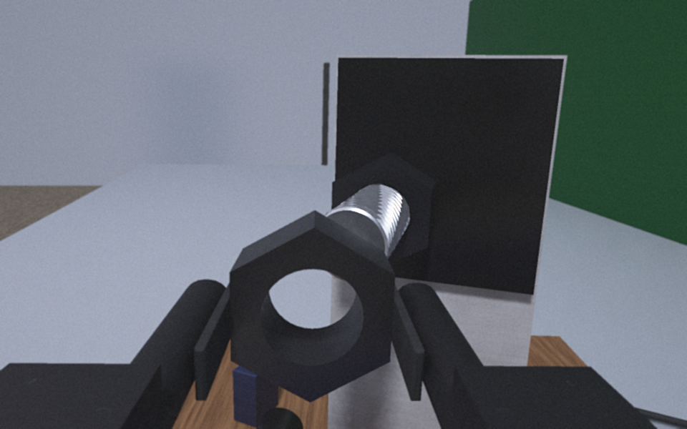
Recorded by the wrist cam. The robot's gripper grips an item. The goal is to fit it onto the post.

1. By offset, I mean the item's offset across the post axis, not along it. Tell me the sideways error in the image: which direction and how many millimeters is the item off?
Left, 6.6 mm

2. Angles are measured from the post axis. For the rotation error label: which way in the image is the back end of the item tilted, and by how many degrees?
Right, 19°

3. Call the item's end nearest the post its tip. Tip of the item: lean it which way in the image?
Right

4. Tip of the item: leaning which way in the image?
Left

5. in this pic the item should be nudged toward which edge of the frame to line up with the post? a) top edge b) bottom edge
a
